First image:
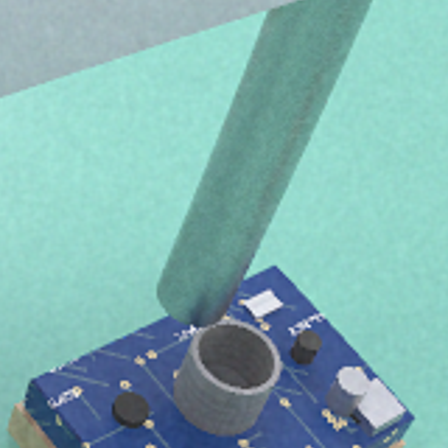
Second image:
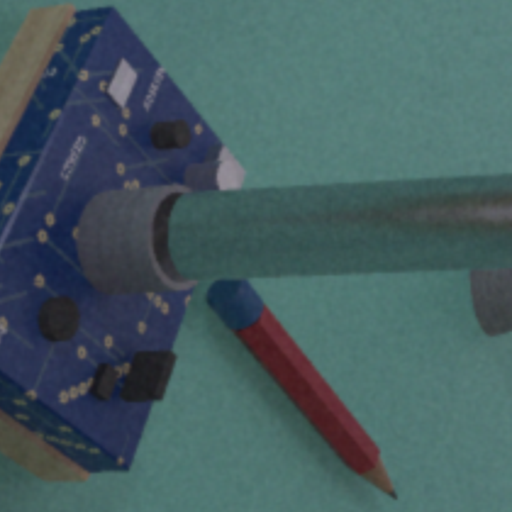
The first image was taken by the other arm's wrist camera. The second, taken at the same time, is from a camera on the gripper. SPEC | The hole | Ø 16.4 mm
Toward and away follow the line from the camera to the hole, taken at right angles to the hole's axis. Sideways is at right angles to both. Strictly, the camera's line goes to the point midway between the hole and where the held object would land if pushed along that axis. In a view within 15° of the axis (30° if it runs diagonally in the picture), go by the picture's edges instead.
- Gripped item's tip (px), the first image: (192, 296)
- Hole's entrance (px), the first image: (236, 355)
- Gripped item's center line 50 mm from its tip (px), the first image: (273, 114)
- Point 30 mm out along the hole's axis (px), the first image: (283, 255)
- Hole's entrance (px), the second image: (180, 237)
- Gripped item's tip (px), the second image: (194, 235)
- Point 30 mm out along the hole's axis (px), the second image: (331, 224)
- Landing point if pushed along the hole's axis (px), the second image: (134, 240)
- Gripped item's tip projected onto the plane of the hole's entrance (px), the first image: (177, 333)

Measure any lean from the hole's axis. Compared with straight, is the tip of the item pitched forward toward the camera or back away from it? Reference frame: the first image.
The tip is pitched back away from the camera.

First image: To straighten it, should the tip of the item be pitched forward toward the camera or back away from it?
The tip should be pitched forward toward the camera.

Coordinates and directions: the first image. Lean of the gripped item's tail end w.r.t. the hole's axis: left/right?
Right

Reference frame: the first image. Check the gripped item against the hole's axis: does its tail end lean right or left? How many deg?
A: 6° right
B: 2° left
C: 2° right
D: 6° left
C

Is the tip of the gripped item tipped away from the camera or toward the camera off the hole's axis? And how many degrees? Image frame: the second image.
Toward, 2°

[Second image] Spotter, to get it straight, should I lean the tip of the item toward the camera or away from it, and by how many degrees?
Away from the camera, 2°
